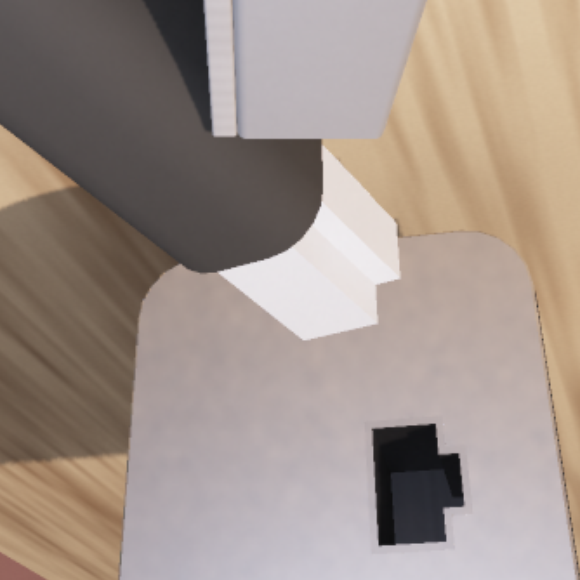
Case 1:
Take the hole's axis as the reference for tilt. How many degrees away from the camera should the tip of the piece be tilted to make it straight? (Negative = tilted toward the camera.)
6°
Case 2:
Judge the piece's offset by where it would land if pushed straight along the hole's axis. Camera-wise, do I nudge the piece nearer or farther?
nearer
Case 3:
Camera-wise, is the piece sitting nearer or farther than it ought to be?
farther
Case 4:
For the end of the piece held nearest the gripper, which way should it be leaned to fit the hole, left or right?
right
